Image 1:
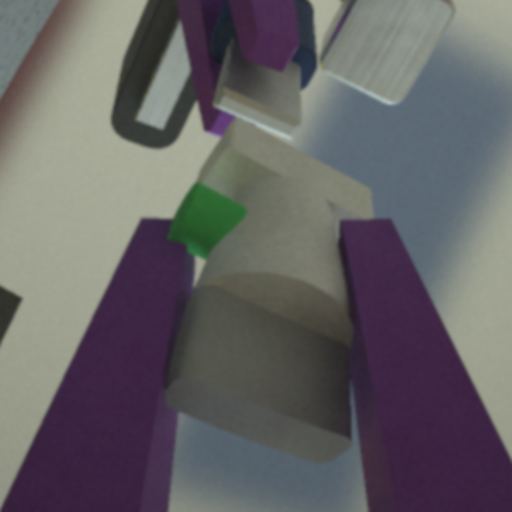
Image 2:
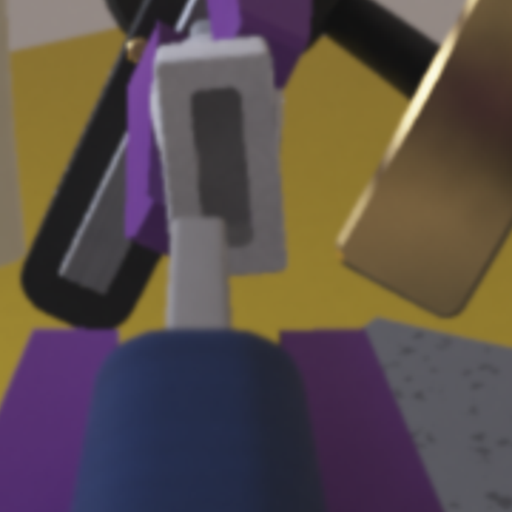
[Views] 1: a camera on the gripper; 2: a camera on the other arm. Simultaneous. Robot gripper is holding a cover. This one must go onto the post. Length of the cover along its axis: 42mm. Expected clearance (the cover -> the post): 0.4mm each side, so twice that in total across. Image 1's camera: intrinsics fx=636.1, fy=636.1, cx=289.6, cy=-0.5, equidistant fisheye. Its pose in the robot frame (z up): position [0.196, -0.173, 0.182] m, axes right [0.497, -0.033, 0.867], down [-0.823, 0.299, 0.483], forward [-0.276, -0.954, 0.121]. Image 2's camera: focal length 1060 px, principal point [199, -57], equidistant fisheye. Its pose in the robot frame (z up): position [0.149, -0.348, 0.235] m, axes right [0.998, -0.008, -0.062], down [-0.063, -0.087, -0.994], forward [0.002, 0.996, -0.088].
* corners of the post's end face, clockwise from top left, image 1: [223, 93], [297, 126], [290, 138], [216, 106]
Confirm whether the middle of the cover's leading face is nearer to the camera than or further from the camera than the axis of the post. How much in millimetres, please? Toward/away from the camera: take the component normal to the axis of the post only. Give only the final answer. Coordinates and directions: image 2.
nearer, 4.5 mm
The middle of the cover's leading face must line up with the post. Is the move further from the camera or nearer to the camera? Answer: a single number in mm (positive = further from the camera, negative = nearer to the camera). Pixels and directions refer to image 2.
4.5
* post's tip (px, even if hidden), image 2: [199, 301]
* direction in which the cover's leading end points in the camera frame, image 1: [0.05, -0.28, 0.96]
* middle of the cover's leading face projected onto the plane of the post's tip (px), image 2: [227, 249]
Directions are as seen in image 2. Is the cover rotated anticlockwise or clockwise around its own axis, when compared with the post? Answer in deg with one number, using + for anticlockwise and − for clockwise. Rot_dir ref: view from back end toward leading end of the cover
-5
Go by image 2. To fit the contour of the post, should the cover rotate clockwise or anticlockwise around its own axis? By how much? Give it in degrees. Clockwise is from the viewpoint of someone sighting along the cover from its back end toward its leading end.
anticlockwise, 5°
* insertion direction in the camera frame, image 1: [0.01, -0.30, 0.95]
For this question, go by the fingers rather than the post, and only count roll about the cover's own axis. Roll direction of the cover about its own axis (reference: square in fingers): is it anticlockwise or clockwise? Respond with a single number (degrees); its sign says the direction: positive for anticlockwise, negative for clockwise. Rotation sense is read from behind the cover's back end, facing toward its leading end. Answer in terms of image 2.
-30
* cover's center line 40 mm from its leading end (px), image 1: [260, 405]
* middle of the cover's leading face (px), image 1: [285, 181]
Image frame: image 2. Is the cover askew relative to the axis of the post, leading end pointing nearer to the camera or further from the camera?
nearer
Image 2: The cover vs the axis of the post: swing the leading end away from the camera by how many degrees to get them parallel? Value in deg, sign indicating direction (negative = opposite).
3
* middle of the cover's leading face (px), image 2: [221, 170]
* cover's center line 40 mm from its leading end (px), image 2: [216, 88]
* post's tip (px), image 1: [257, 116]
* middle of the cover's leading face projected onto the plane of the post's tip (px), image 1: [286, 116]
